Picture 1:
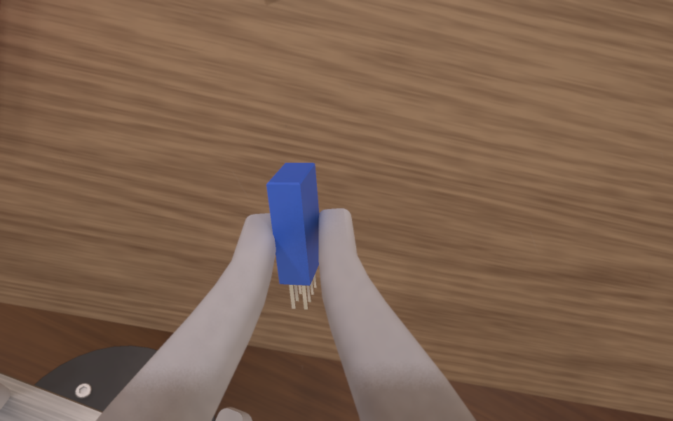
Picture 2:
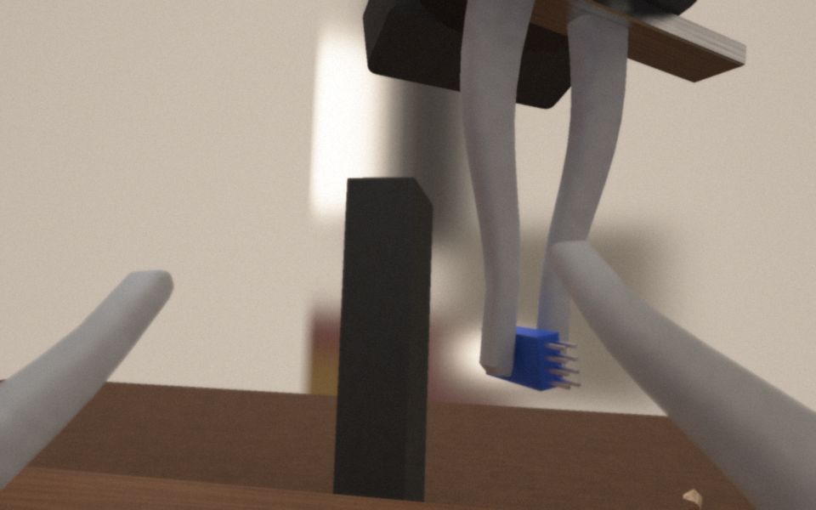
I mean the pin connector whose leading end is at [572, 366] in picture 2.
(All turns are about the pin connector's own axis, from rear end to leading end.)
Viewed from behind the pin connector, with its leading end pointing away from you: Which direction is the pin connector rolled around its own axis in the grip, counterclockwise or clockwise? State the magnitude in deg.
Clockwise, 13 deg
